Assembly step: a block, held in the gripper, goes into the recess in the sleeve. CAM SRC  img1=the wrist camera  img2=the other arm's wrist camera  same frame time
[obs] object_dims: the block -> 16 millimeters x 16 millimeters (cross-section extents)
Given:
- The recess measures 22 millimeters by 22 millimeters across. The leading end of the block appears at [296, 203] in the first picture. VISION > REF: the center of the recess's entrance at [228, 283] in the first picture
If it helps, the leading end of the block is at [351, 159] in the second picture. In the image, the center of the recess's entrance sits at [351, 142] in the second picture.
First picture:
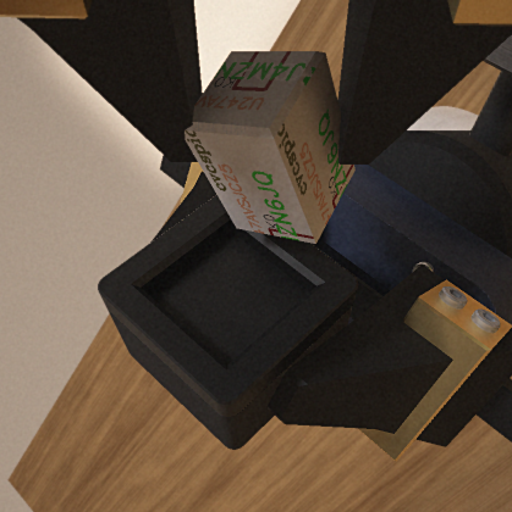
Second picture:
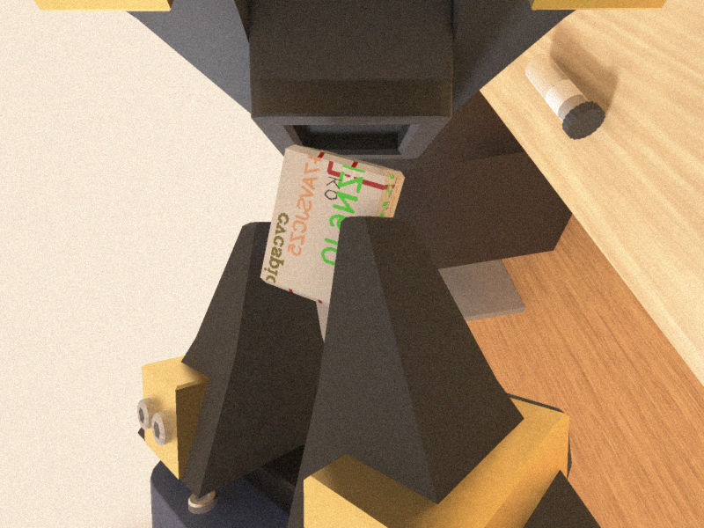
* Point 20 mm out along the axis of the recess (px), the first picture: [219, 199]
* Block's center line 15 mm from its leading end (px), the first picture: [267, 133]
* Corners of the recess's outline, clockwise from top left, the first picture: [139, 283], [230, 215], [317, 282], [227, 362]
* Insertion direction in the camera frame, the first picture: [-0.02, 0.45, 0.89]
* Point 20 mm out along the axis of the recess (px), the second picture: [351, 238]
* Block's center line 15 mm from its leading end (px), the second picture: [330, 244]
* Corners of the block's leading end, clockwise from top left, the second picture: [294, 144], [327, 151], [400, 171], [383, 169]
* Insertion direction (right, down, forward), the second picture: [0.00, -1.00, -0.07]
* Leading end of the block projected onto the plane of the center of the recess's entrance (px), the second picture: [351, 115]
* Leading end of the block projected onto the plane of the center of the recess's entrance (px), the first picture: [294, 230]
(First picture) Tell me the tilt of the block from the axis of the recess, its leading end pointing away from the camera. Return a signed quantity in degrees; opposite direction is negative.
-1.2
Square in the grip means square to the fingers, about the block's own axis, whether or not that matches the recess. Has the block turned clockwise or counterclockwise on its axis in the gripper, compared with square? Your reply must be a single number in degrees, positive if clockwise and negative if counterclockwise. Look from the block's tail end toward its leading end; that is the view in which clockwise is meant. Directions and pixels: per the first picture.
27.6
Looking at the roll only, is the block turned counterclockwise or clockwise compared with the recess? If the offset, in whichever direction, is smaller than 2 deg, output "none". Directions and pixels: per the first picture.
Counterclockwise
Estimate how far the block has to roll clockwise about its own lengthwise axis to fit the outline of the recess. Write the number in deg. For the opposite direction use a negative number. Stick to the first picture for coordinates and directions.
16.1
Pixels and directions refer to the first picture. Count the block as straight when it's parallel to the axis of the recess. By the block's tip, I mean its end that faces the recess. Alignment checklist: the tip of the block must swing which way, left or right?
left
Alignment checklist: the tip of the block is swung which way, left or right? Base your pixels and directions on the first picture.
right
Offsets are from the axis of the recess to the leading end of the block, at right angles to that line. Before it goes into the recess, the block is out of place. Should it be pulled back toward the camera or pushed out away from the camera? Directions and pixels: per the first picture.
Pulled back
